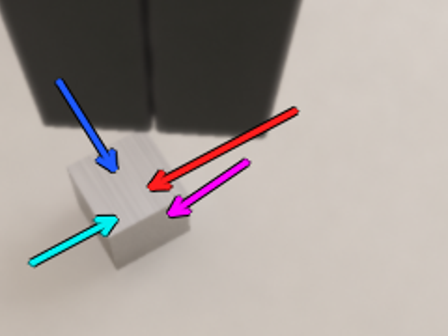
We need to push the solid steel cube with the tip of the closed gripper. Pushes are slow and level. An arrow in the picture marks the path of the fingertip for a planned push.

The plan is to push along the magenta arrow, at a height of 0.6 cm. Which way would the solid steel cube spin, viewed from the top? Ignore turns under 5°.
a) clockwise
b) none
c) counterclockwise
a
